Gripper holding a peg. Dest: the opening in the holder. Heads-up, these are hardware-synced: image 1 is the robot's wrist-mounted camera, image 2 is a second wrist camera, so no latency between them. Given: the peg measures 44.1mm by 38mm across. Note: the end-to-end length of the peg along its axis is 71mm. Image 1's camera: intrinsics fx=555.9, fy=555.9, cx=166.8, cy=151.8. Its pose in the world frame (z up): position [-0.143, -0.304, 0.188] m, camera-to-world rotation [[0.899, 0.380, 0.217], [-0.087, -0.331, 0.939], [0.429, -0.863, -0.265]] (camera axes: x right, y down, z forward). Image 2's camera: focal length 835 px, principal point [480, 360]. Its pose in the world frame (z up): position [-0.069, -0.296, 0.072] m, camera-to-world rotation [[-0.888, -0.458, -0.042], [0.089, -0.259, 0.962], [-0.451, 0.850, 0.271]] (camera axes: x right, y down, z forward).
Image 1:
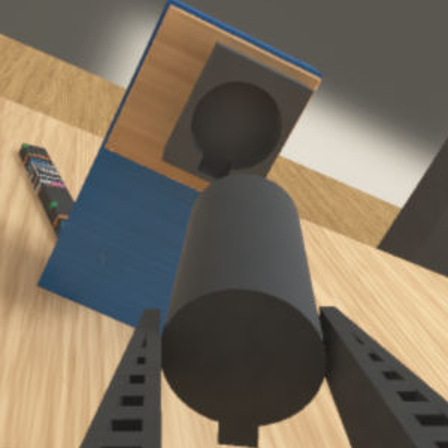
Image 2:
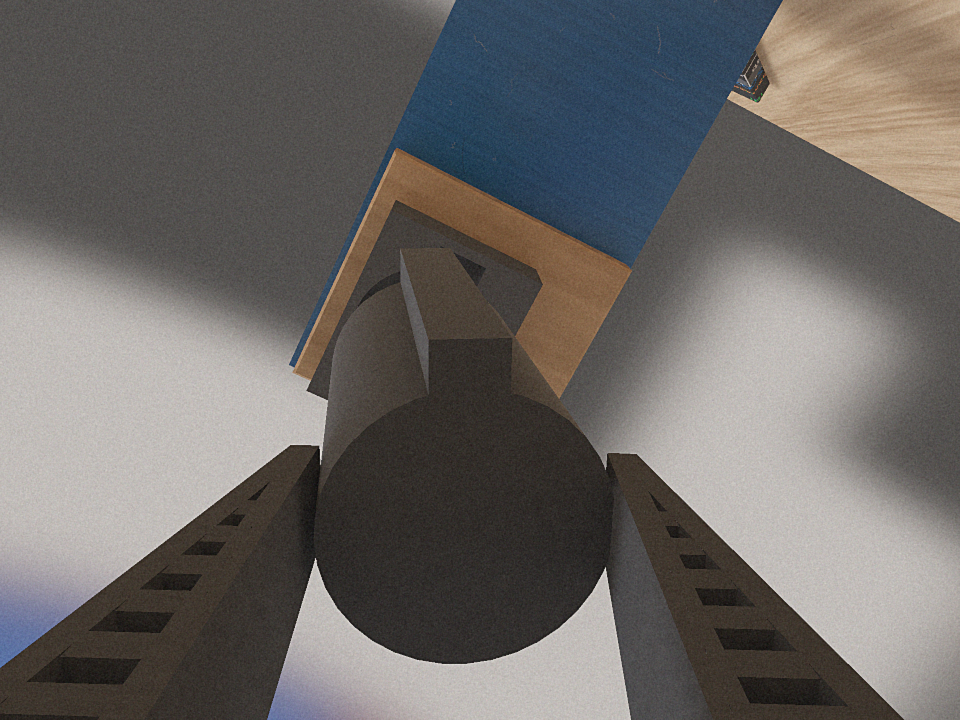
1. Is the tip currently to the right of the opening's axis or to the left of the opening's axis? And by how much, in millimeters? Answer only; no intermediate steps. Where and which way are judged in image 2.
2 mm right
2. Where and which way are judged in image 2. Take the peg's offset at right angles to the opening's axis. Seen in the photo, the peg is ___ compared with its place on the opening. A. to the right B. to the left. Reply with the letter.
A
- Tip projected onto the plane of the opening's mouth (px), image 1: [228, 160]
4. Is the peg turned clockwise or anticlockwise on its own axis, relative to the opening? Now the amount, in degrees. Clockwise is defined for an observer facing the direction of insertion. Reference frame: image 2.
26° anticlockwise
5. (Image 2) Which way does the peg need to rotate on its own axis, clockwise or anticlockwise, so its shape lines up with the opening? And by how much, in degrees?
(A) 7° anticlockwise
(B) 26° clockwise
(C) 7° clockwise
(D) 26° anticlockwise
B
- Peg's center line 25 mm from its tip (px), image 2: [436, 410]
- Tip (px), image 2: [425, 369]
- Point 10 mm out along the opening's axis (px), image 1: [238, 131]
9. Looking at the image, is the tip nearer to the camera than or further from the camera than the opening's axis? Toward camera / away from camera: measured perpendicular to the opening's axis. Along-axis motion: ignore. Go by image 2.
Nearer
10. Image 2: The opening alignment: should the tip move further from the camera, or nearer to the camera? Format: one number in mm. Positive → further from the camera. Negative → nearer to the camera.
17
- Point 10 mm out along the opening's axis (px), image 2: [421, 348]
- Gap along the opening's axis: 76 mm
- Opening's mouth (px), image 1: [236, 126]
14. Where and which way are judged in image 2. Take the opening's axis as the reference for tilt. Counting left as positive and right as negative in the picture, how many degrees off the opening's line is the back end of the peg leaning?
-6°
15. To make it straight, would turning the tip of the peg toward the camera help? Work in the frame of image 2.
Yes
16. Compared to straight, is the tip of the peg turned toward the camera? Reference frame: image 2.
No
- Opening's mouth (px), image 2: [422, 338]
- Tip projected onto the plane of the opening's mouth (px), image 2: [433, 283]
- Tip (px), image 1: [244, 224]
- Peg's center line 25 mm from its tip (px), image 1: [243, 260]
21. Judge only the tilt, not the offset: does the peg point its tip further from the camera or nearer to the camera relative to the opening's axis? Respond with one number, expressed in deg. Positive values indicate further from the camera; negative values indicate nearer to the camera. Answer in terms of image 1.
-1
